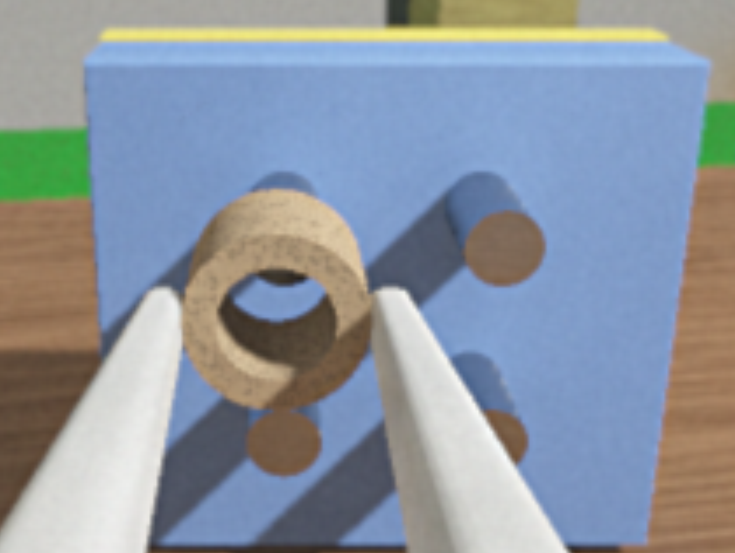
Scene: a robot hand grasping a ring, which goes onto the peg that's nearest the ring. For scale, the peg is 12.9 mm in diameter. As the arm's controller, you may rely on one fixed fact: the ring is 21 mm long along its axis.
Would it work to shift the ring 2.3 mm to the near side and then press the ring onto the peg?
Yes. It's already straight, so go ahead.
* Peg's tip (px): x=284, y=249
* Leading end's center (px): x=276, y=270
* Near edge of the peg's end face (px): x=284, y=210
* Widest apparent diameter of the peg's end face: 81 px
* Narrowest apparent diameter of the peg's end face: 76 px
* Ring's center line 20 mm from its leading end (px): x=276, y=320
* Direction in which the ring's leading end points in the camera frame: [0.00, -0.34, 0.94]
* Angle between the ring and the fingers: 0°
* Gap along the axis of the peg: 3.3 mm
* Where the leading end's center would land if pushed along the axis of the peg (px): x=276, y=263
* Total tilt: 0°
